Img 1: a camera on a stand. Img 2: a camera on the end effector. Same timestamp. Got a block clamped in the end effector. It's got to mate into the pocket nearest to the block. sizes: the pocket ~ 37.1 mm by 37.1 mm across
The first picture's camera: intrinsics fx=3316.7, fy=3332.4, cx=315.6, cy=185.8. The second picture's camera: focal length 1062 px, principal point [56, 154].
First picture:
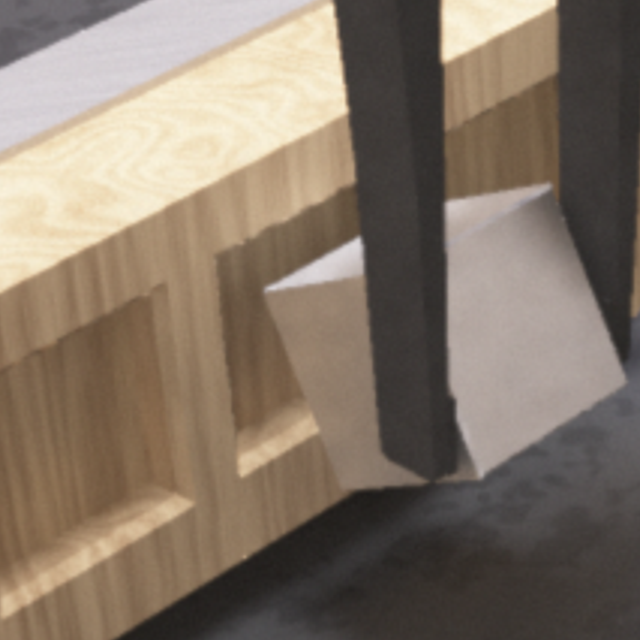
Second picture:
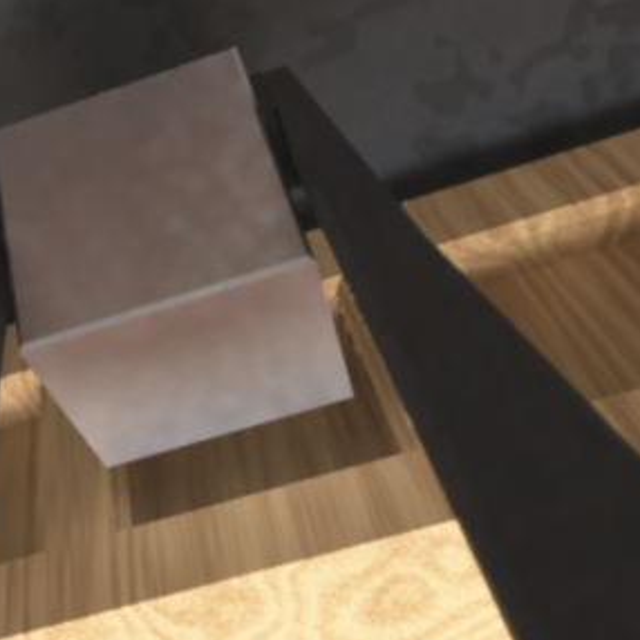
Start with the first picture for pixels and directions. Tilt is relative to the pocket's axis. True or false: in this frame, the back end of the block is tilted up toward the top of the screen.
True
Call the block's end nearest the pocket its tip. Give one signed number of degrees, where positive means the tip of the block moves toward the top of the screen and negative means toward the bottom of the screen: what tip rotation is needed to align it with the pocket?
18
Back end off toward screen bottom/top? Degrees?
Toward screen top, 18°
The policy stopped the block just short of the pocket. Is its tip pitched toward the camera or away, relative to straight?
Its tip is pitched away from the camera.
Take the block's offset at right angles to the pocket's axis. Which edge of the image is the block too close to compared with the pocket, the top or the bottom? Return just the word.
bottom
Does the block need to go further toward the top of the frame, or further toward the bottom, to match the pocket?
Further toward the top
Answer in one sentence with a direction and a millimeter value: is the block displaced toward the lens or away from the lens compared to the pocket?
It is displaced 3.6 mm away from the lens.
